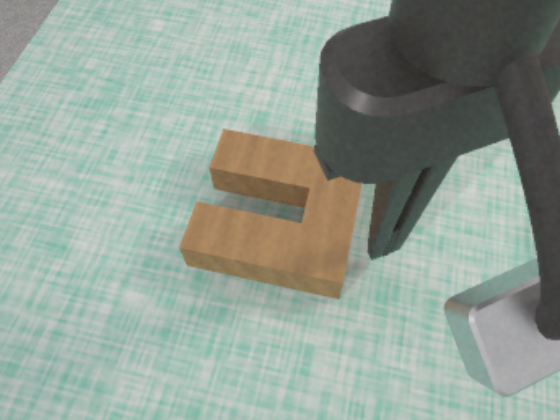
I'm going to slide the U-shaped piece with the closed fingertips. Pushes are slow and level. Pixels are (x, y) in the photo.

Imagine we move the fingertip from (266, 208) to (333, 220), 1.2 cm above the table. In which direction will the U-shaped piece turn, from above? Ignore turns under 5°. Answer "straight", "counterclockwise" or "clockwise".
straight
